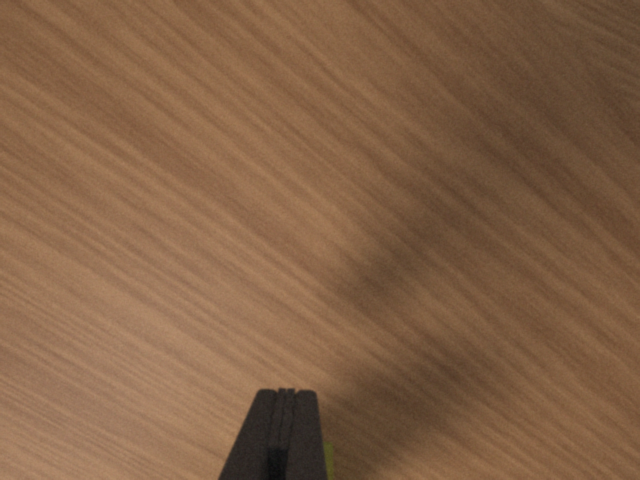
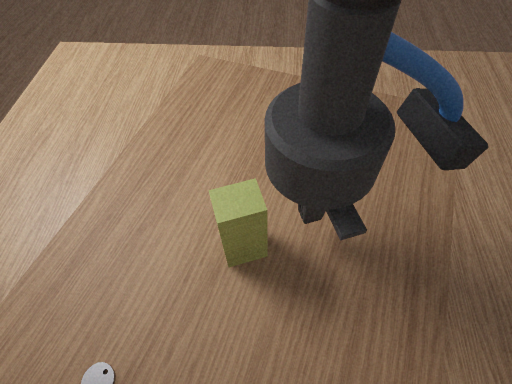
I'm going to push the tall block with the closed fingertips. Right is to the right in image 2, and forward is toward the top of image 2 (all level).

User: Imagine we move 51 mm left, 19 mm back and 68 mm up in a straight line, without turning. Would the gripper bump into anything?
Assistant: Yes
